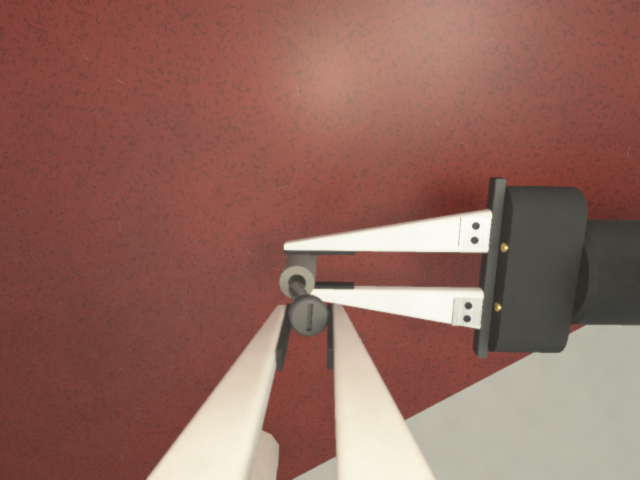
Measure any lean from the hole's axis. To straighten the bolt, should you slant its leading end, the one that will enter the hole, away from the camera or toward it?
toward

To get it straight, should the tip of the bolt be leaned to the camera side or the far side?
Lean it 11° to the camera side.

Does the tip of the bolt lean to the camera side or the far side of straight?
It leans to the far side, by 11°.

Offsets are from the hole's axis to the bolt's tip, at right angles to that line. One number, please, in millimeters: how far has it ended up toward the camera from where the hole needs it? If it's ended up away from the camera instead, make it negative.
-2.2 mm

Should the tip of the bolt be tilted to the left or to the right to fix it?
The tip should be tilted to the right.

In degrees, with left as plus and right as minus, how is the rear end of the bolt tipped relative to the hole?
-7°

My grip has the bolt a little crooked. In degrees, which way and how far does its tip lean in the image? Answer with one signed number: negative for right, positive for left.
7°
